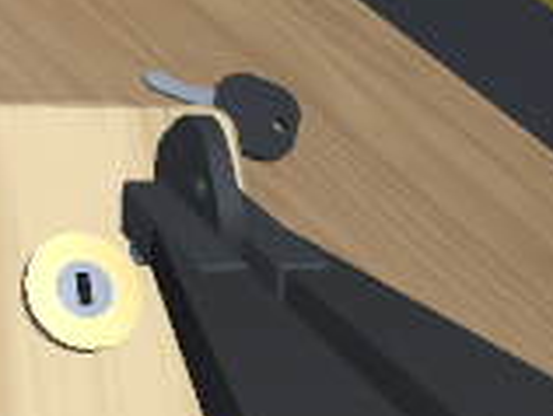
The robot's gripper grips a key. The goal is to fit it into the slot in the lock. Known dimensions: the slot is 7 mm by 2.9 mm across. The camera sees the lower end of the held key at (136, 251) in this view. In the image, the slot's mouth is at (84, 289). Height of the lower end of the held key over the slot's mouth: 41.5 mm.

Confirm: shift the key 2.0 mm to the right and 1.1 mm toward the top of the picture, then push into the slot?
Yes. It's already straight, so go ahead.

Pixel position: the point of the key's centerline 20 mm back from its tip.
(171, 219)

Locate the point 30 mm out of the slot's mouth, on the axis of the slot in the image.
(126, 259)

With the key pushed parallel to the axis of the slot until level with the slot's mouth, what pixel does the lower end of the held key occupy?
(75, 294)

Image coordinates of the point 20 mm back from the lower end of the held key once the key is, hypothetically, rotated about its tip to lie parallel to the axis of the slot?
(175, 224)
